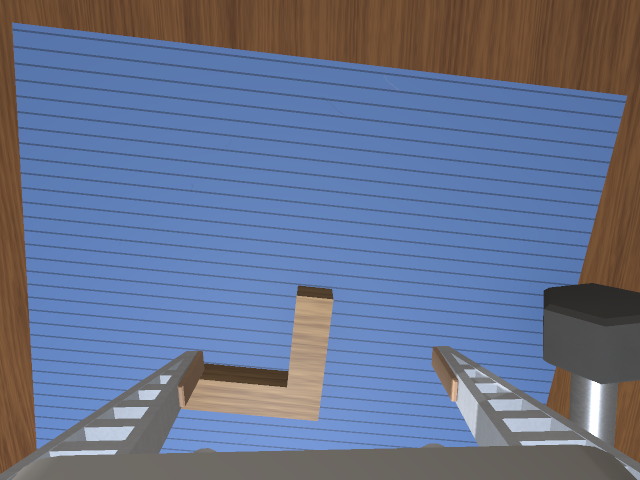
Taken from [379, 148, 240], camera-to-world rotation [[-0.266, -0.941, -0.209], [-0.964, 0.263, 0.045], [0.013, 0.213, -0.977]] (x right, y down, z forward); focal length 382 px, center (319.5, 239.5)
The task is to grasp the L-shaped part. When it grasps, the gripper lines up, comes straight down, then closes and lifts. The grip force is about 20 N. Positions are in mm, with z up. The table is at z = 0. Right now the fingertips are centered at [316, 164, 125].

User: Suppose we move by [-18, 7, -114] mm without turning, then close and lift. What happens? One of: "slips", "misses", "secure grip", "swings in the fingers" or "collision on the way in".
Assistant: secure grip

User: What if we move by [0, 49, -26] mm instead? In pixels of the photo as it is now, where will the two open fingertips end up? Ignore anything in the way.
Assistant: [105, 357] and [293, 353]

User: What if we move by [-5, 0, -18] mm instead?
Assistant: [221, 346] and [420, 343]

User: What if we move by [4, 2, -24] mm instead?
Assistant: [212, 319] and [404, 315]

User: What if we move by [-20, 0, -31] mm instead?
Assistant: [240, 364] and [419, 361]
